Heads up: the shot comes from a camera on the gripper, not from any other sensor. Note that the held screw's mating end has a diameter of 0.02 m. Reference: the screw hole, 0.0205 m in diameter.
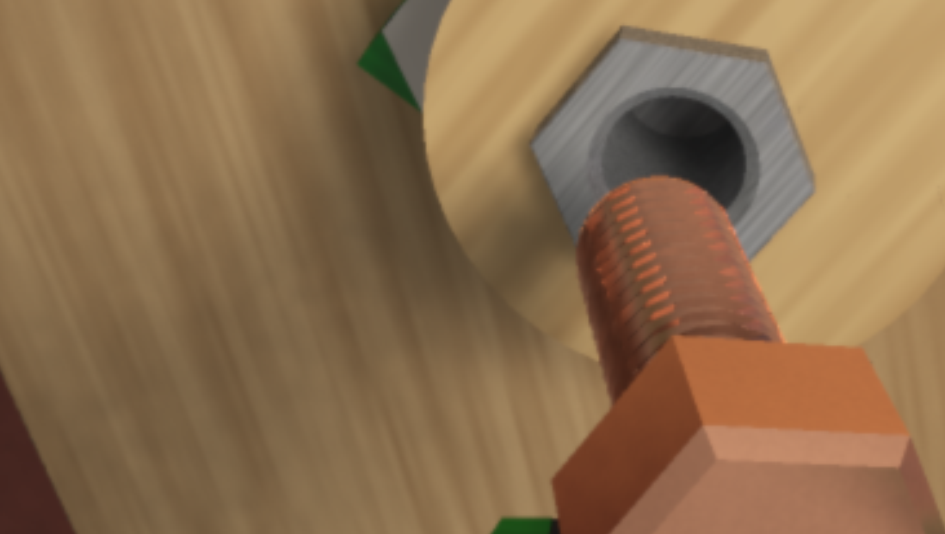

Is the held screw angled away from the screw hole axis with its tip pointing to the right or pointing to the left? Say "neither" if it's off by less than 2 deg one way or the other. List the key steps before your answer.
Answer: Tip at (654,247)
50 mm back along its center line: (730,460)
If it were straight, that would be at (625,465)
The difference has a component of 103.5 px to the right
At about 10.33 px/mm, that's 103.5 / 10.33 = 10.0 mm
Its tail end leans asin(10.0 / 50) = 12° that way, so its tip points to the left
So: left
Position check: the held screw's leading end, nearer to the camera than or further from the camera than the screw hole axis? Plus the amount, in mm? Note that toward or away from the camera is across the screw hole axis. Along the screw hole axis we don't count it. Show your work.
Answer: Tip at (654,247), screw hole at (673,169)
Gap along the axis ≈ 34.5 mm
Pushed straight in, it lands at (667,144)
Its miss has a component of 24.2 px nearer to the camera
Scale that way ≈ 6.61 px/mm
Offset = 24.2 / 6.61 = 3.7 mm
So: 3.7 mm nearer
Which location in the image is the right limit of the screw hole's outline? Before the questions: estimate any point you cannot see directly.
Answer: (745,178)
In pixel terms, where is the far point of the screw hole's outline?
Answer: (665,234)
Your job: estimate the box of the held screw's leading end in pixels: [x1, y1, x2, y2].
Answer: [580, 179, 726, 313]
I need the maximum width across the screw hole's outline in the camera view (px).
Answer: 145
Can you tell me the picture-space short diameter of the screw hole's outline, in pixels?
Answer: 133
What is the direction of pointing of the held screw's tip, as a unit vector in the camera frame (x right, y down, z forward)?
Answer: [-0.20, -0.41, 0.89]
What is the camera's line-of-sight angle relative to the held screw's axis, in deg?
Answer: 26
